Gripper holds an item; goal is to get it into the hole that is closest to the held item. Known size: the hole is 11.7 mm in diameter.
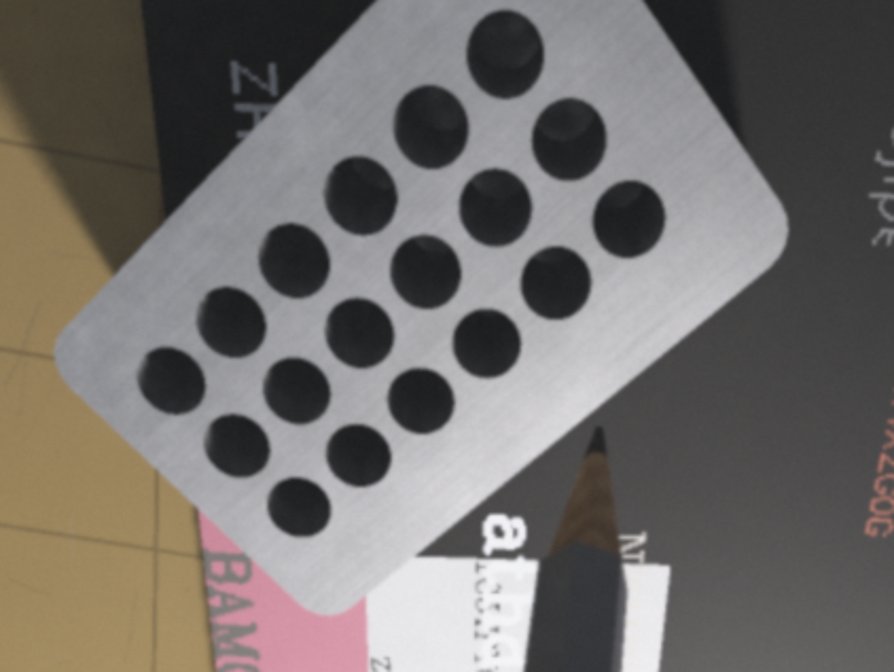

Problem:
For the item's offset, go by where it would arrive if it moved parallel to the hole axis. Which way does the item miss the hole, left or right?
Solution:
right

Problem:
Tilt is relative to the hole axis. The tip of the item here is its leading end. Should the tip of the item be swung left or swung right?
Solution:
It should be swung left.

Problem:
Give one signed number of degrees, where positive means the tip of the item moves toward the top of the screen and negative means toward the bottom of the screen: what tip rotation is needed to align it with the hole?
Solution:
-18
